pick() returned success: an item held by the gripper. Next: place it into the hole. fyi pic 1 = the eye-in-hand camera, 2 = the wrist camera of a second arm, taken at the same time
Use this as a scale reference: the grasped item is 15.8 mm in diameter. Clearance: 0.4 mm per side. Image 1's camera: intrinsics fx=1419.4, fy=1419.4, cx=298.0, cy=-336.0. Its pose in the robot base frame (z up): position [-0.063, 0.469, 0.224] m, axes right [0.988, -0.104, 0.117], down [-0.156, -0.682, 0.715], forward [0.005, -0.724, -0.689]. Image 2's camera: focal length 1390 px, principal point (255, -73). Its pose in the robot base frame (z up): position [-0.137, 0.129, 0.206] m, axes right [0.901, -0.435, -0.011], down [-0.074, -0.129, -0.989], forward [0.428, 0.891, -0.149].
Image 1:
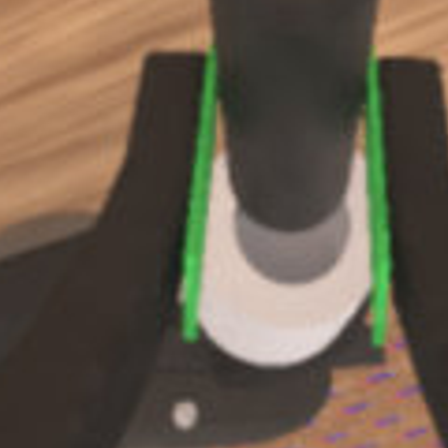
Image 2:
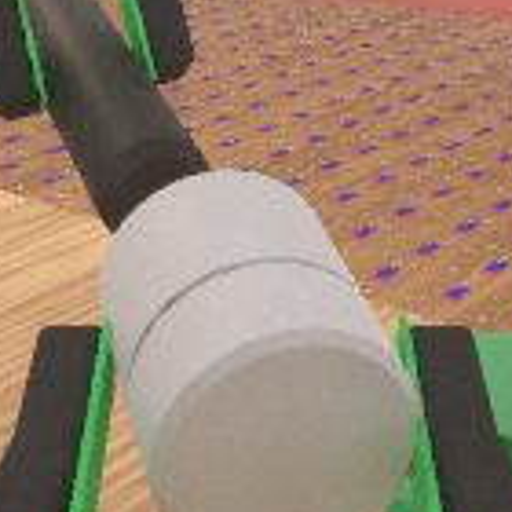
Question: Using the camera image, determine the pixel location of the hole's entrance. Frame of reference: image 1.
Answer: (292, 222)
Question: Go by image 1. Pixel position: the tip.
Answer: (289, 172)
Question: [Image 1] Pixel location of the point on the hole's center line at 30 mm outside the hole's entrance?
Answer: (316, 164)
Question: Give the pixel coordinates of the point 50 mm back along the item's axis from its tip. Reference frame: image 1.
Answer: (292, 38)
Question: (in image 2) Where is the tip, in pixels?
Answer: (159, 198)
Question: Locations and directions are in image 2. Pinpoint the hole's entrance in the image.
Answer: (215, 275)
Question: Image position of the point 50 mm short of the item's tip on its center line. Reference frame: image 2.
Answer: (73, 52)
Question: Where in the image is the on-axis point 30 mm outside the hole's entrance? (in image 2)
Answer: (164, 156)
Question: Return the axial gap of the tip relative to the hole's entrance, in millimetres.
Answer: 21.5 mm
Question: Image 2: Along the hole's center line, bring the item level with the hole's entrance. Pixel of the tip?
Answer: (194, 288)
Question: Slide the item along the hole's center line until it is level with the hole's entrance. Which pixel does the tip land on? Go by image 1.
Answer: (274, 212)
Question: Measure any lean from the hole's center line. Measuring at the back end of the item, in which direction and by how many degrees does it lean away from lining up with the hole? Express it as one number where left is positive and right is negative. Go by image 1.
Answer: +5°
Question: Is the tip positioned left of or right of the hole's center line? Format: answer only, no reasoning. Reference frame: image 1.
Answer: left
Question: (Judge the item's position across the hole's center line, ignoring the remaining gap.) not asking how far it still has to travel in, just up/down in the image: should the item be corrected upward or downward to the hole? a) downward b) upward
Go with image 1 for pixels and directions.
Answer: a
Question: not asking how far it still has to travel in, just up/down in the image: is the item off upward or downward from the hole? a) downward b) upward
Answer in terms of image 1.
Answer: b
